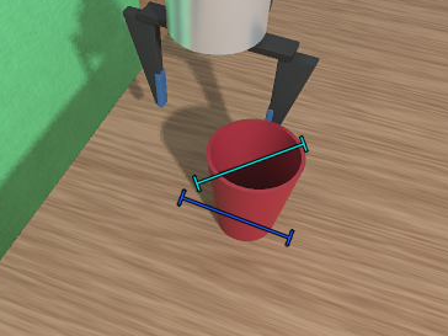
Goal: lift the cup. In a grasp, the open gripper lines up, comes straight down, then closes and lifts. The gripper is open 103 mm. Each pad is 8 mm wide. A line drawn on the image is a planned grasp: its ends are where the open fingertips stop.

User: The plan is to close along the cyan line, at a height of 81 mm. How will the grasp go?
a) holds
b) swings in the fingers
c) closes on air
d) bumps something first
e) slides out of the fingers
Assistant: a
